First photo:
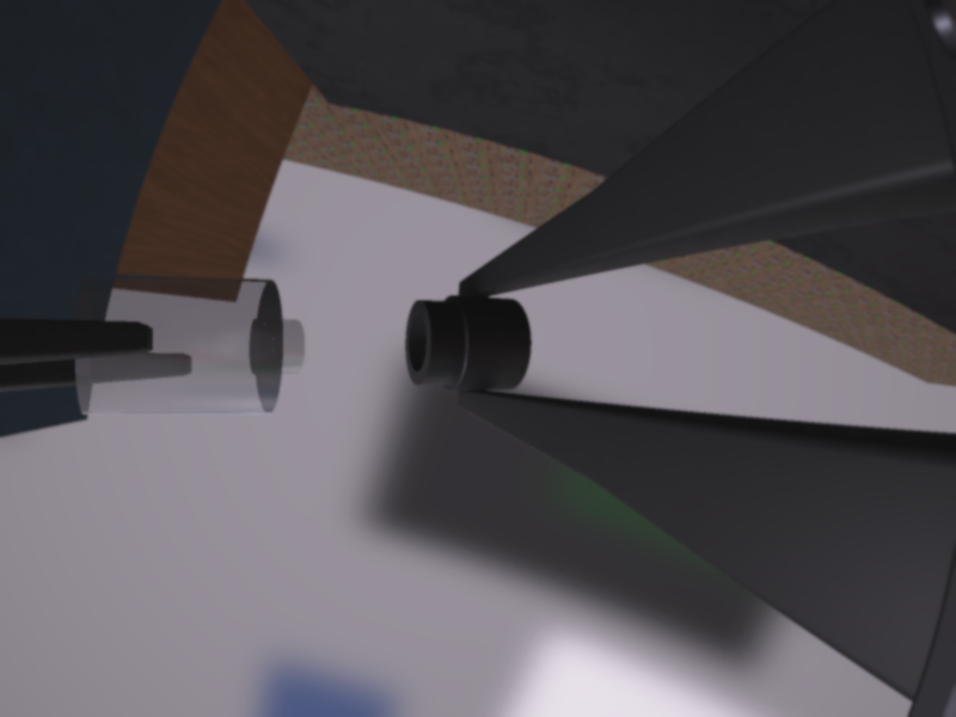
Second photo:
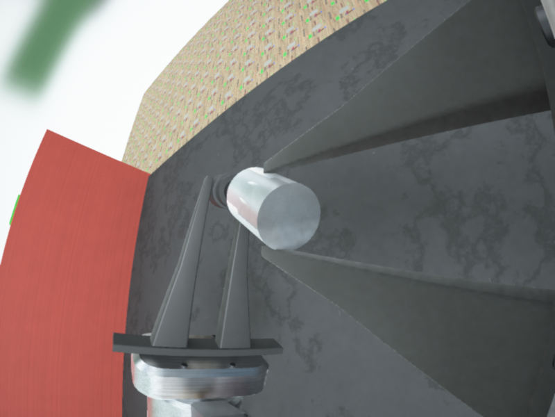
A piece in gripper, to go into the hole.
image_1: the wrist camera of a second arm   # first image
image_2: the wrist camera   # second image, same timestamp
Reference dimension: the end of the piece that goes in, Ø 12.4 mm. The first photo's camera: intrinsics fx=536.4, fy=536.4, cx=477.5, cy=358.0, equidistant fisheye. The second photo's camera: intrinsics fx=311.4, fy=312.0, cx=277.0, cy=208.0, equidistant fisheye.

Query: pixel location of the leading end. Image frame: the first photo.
(297, 347)
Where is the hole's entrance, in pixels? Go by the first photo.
(417, 342)
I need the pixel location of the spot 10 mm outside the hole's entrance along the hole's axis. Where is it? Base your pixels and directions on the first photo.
(376, 341)
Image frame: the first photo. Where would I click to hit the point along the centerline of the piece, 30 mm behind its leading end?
(165, 345)
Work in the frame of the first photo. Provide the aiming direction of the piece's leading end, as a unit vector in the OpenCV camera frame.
[0.82, 0.01, 0.57]
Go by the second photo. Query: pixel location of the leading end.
(249, 192)
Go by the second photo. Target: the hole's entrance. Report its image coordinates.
(234, 191)
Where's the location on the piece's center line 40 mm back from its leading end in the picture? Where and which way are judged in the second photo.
(281, 212)
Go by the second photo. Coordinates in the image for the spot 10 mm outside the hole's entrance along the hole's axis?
(240, 191)
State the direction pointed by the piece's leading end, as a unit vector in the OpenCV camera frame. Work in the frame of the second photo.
[-0.42, -0.25, 0.87]
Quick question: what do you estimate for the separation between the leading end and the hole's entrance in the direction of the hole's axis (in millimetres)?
29 mm
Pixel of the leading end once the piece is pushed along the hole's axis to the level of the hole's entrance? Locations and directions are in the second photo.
(232, 192)
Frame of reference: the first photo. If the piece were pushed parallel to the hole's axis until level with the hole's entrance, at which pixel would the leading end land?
(417, 348)
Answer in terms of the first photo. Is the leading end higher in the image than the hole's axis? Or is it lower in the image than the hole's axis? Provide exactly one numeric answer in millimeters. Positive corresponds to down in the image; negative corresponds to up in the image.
+2
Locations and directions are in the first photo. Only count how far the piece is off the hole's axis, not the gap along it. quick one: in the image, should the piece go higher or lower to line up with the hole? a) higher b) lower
a
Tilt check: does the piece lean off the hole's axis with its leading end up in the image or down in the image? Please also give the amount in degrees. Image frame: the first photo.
0°
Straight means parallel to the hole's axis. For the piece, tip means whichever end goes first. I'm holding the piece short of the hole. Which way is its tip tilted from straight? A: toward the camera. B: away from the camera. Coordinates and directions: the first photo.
B
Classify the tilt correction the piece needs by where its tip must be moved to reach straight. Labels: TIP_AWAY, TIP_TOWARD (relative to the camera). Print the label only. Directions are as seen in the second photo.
TIP_TOWARD
